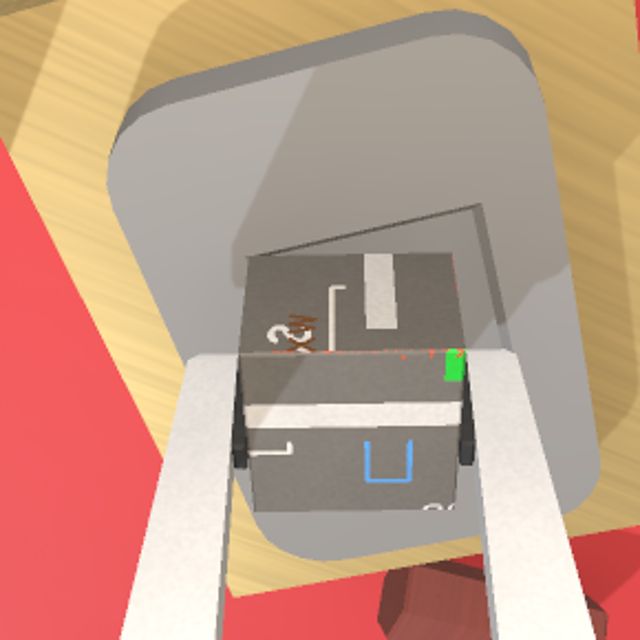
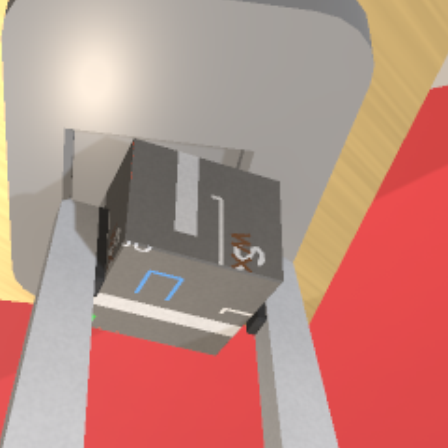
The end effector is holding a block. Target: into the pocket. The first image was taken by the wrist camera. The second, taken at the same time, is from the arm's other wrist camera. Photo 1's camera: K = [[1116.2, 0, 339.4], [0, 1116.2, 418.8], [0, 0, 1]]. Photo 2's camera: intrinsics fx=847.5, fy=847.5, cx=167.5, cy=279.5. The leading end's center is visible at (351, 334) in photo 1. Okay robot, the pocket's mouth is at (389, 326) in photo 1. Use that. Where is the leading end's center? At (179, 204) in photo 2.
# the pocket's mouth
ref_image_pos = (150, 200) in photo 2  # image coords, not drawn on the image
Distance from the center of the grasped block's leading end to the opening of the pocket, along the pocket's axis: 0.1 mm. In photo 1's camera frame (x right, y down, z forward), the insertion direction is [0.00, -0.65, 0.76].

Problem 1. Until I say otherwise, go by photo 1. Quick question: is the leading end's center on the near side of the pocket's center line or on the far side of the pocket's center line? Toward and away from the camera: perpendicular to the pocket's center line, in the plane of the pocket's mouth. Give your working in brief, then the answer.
Photo 1: leading end at (351, 334), pocket at (389, 326)
Photo 2: leading end at (179, 204), pocket at (150, 200)
Let g be the gap along the axis, d the offset away from photo 1's camera, and s the offset to the right in photo 1
s ≈ -5.0 mm
In photo 1 it looks 0.8 mm out along the axis: 0.59 g + 0.81 d + 0.02 s = 0.8
In photo 2 it looks 0.4 mm out along the axis: 0.77 g - 0.61 d - 0.17 s = 0.4
Solving: g = 0.2 mm, d = 1.0 mm
Final answer: Far side

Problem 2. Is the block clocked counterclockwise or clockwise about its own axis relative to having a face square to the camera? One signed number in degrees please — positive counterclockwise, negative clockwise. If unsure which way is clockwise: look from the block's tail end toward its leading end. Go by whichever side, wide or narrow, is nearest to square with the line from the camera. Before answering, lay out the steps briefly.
Across its leading end, its midline runs from (255, 336) to (447, 332)
Square to the camera, that would run from (255, 336) to (447, 332)
So it's rolled about 0°
Final answer: 0

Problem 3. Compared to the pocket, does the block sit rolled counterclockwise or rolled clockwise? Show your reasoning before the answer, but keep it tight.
Across its leading end, its midline runs from (255, 336) to (447, 332)
Matched to the pocket, that would run from (260, 354) to (445, 314)
So it's rolled about 14° clockwise
Final answer: Clockwise
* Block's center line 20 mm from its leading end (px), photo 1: (353, 435)
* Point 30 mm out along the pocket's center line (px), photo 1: (399, 486)
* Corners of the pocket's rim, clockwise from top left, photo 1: (258, 263), (473, 214), (509, 383), (317, 422)
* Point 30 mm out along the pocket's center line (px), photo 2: (139, 354)
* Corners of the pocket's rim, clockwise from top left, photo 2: (72, 135), (244, 155), (215, 255), (67, 238)
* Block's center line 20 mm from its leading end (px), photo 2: (175, 303)
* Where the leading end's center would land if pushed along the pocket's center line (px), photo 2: (179, 204)
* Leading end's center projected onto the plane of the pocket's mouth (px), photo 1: (351, 333)
